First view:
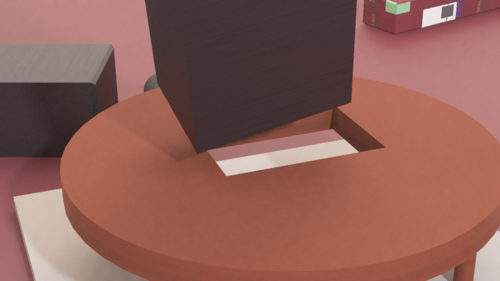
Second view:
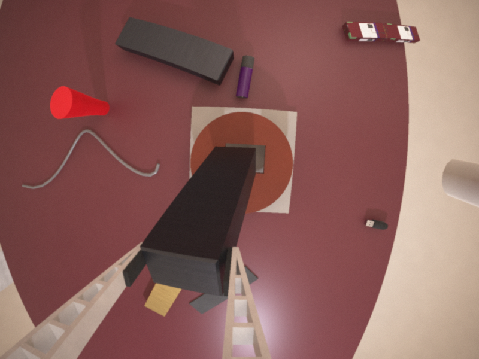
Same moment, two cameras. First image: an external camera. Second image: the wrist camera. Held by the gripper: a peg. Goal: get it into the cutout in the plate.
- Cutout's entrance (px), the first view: [284, 137]
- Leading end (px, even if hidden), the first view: [252, 96]
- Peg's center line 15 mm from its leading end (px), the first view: [250, 47]
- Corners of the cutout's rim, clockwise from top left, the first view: [189, 127], [333, 104], [385, 147], [226, 176]
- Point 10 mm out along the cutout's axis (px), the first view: [285, 100]
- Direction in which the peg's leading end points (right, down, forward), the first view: [0.04, 0.72, 0.70]
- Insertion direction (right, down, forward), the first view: [0.01, 0.91, 0.43]
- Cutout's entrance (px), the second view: [244, 158]
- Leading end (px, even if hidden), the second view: [235, 159]
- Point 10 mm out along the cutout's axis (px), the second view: [244, 159]
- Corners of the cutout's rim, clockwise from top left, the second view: [225, 143], [265, 145], [263, 173], [224, 171]
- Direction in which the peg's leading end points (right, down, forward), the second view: [0.17, -0.45, 0.87]
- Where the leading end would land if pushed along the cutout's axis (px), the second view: [236, 158]
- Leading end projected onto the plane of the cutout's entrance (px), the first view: [253, 143]
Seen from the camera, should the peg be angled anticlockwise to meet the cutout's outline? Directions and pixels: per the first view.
No
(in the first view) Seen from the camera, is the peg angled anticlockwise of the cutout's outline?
Yes
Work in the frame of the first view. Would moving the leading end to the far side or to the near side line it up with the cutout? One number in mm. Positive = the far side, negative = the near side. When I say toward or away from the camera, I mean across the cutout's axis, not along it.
3.7
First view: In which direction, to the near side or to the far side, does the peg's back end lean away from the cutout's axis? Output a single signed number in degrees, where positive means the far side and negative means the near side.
-19
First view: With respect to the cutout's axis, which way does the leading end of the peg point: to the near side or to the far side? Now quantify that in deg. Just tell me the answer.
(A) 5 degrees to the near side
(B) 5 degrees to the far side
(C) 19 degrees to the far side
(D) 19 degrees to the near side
C
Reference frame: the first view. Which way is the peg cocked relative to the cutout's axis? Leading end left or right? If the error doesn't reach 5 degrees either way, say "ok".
ok
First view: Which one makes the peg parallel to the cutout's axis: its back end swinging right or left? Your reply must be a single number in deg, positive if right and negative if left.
1
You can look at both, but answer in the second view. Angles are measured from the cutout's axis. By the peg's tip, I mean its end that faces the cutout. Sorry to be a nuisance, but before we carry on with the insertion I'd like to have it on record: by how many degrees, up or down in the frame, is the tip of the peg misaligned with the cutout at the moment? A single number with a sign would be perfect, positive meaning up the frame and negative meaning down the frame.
+17°
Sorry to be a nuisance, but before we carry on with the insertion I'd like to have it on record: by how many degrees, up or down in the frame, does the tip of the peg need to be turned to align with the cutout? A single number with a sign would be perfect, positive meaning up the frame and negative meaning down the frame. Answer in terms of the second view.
-17°
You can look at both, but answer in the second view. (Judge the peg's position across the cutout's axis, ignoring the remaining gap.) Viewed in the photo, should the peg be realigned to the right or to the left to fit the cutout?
Right
